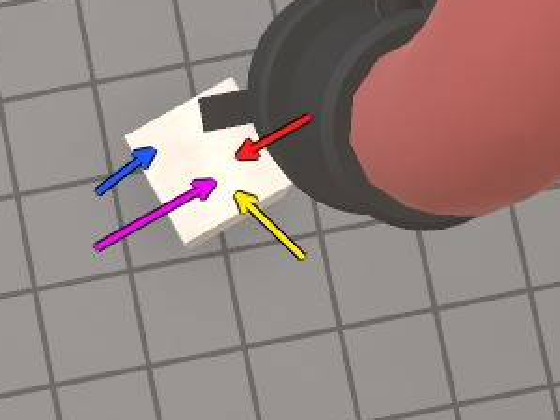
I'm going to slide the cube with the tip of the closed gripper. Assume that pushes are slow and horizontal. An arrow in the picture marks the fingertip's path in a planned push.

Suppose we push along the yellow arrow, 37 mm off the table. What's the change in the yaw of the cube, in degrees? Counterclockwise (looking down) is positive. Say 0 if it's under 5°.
0
